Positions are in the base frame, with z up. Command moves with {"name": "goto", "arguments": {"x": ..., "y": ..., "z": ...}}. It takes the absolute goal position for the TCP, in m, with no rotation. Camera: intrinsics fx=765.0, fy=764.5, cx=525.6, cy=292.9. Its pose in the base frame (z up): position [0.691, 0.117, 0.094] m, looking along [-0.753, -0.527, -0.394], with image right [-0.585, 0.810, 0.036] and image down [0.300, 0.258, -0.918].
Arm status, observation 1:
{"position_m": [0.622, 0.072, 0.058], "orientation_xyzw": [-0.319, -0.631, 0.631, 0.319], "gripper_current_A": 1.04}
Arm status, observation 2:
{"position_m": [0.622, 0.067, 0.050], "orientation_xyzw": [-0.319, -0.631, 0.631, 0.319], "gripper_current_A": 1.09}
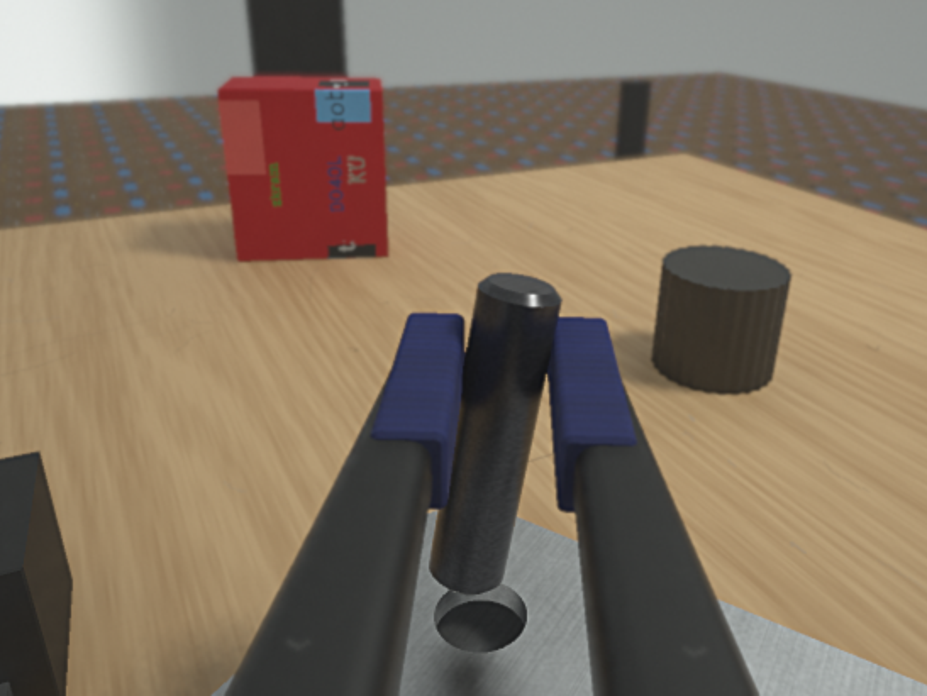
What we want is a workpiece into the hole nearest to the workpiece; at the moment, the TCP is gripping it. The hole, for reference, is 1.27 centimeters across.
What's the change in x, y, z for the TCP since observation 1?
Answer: [0.000, -0.005, -0.008]
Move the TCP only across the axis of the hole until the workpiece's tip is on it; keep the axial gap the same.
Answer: {"name": "goto", "arguments": {"x": 0.620, "y": 0.068, "z": 0.050}}
